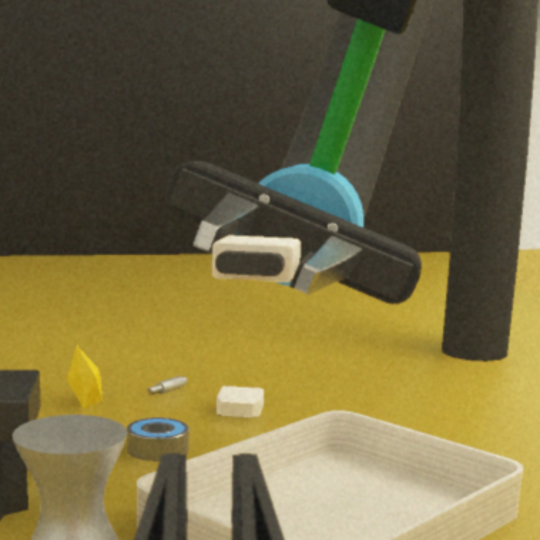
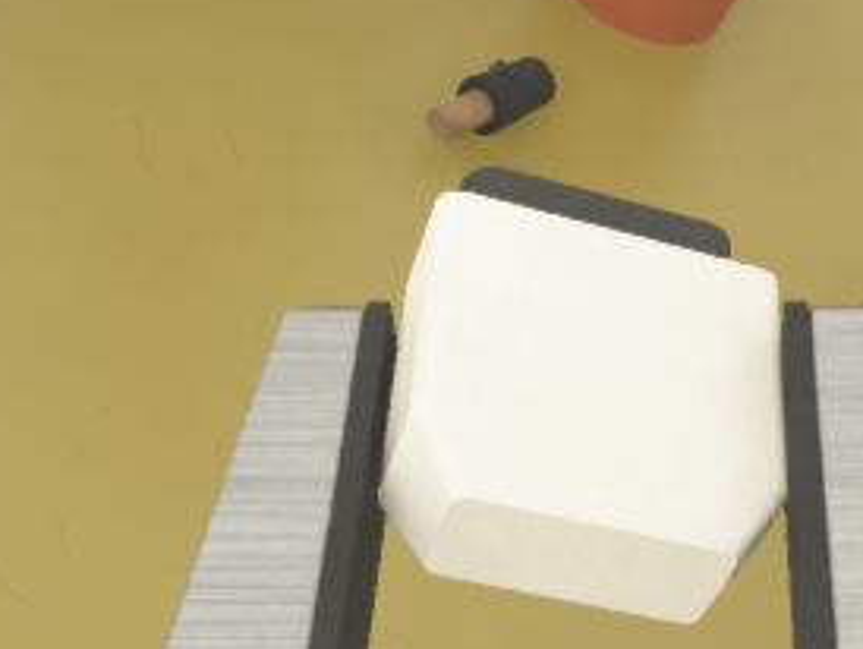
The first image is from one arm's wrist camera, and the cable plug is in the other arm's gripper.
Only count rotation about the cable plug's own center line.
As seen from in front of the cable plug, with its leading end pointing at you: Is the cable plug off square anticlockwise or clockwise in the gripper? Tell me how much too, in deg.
anticlockwise, 20 deg
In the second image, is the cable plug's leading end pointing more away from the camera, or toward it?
away
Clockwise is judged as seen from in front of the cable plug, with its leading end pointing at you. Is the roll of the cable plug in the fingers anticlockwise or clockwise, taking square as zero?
anticlockwise
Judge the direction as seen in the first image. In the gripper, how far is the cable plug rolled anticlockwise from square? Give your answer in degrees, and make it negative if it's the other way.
20
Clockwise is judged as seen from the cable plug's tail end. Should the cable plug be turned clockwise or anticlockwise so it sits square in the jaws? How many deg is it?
anticlockwise, 20 deg
